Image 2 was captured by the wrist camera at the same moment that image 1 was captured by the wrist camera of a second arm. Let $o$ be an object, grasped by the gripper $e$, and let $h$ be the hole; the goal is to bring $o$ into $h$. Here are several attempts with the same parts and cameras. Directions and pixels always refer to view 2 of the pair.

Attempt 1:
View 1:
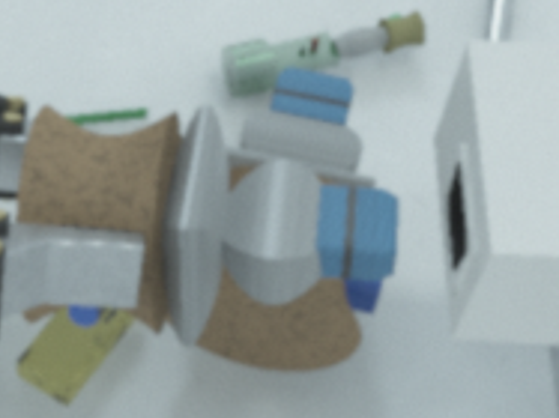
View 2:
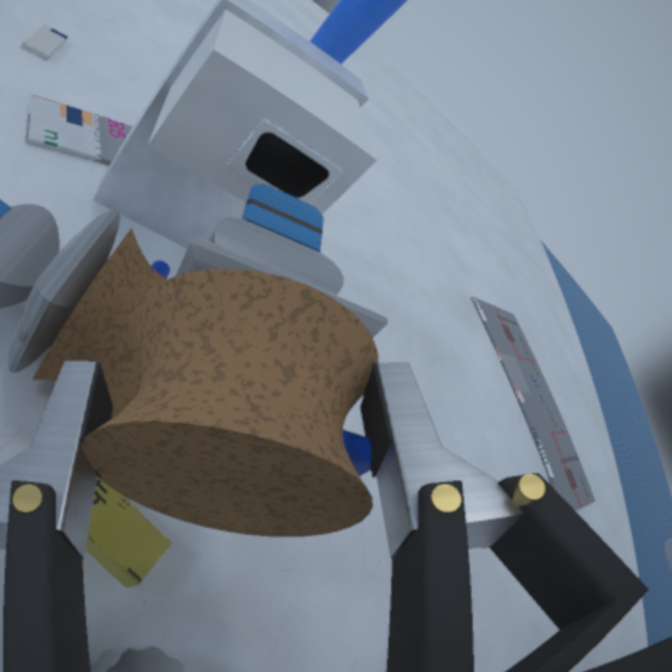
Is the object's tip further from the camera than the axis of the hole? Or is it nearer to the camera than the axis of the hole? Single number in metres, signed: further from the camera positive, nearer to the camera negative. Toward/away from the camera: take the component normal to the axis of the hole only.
0.0049

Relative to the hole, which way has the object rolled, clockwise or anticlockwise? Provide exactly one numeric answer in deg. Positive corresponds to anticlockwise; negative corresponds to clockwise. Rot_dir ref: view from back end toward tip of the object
12

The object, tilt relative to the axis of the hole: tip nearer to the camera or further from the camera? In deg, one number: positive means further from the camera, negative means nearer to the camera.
-1

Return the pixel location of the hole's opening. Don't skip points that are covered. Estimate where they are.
(285, 167)

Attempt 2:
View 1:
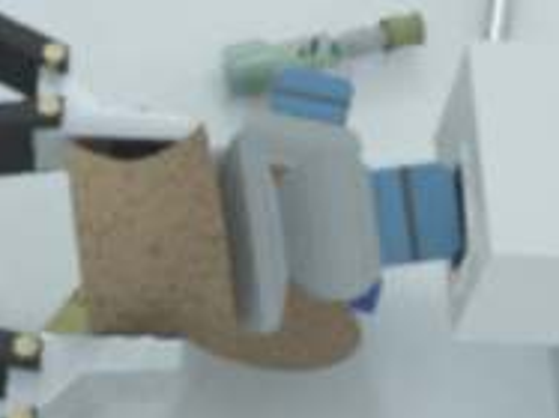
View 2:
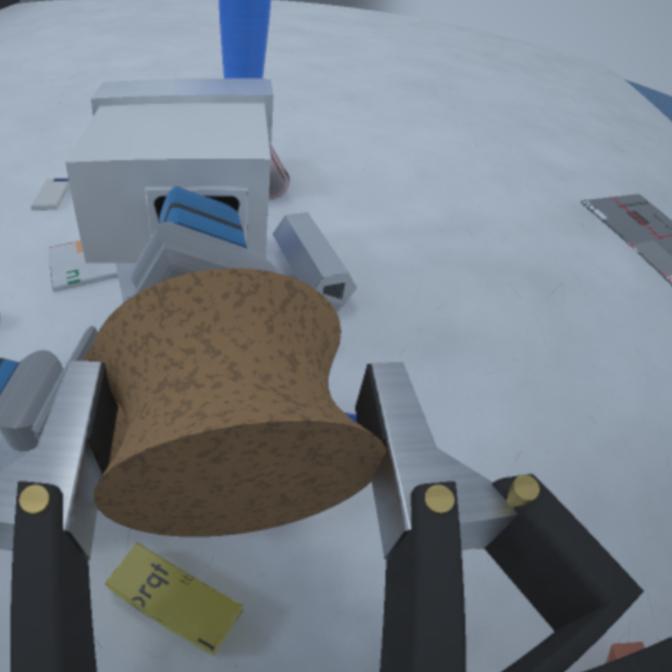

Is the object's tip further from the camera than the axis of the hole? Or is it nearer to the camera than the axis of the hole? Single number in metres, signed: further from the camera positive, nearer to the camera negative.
-0.0034

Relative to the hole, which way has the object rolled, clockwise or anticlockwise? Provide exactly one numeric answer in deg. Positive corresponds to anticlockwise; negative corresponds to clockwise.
-30

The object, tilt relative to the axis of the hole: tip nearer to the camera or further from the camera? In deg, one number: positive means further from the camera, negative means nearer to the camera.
-4

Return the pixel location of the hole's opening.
(197, 216)
